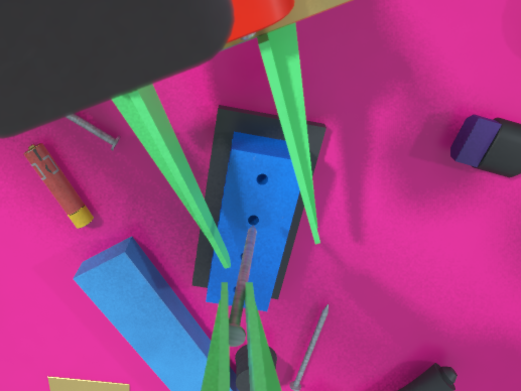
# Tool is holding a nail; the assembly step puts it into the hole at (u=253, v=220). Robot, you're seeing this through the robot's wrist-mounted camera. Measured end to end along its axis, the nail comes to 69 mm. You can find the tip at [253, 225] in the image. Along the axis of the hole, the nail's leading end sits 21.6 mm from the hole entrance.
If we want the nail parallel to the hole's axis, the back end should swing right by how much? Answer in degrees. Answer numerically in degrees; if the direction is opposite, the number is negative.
5
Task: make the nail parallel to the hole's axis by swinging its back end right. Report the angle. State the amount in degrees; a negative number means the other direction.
5
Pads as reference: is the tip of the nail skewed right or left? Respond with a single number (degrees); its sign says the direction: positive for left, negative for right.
-8
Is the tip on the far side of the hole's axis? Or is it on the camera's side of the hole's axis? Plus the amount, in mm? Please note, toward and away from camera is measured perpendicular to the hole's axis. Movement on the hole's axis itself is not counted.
camera's side, 8.3 mm
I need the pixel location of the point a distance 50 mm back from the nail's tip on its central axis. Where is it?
[239, 297]
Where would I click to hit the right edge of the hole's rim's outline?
[259, 220]
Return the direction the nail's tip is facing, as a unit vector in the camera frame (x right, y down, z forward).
[0.14, -0.56, 0.81]
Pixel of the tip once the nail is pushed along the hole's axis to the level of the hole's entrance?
[253, 203]
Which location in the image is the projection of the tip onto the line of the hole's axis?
[253, 243]
